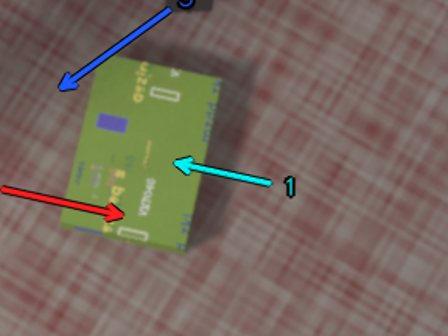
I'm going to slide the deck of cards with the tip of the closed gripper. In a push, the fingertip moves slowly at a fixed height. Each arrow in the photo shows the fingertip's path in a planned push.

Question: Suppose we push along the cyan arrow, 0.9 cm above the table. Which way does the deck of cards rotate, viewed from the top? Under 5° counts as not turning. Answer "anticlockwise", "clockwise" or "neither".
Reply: neither

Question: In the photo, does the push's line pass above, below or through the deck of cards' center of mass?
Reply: Through it

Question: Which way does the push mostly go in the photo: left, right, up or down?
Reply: left

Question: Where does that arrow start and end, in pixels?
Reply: From [269, 183] to [177, 163]
